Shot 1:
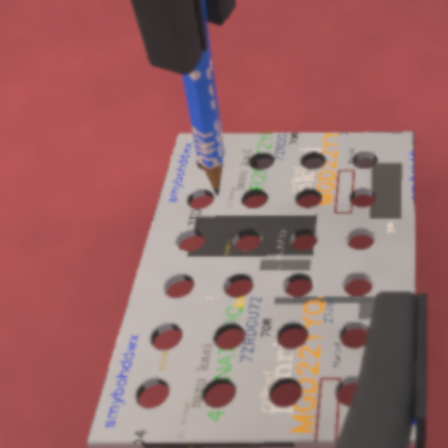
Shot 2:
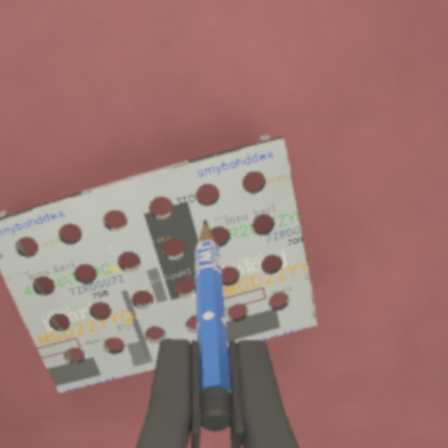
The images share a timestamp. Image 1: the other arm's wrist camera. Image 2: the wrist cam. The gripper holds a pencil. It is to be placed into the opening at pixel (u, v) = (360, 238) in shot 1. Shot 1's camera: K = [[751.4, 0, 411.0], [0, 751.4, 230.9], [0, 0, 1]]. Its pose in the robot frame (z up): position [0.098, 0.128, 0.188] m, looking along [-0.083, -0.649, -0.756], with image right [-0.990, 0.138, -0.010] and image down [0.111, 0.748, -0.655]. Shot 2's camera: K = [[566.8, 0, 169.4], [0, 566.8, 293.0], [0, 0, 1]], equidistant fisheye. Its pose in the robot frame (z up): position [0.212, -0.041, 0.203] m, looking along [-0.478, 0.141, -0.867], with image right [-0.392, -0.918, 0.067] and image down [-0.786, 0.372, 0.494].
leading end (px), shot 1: (217, 194)
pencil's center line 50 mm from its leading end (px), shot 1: (198, 73)
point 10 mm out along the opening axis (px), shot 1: (358, 215)
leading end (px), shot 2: (205, 220)
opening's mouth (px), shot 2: (196, 324)
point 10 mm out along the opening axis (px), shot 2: (199, 339)
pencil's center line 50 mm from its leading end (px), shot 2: (210, 317)
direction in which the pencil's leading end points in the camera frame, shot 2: [0.02, -0.62, 0.78]
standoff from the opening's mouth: 5.0 mm
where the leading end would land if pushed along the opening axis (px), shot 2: (203, 215)
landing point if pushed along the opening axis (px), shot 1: (220, 206)
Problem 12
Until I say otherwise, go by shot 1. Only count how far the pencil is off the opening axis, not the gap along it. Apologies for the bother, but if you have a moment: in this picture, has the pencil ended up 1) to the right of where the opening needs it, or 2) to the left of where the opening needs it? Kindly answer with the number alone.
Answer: 2
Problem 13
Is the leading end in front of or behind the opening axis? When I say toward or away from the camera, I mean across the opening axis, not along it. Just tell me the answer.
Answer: behind
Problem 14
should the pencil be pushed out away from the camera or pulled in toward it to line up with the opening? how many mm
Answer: pulled in toward the camera, 23.4 mm
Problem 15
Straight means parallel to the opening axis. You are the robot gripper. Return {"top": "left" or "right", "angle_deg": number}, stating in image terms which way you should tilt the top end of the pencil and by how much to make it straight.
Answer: {"top": "left", "angle_deg": 5}
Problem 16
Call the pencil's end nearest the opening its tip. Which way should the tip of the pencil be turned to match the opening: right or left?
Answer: Right
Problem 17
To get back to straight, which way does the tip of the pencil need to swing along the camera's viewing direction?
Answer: Toward the camera
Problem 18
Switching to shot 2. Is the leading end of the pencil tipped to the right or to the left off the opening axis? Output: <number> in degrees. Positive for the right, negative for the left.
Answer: 7
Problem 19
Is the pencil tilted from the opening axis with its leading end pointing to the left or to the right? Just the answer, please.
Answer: right
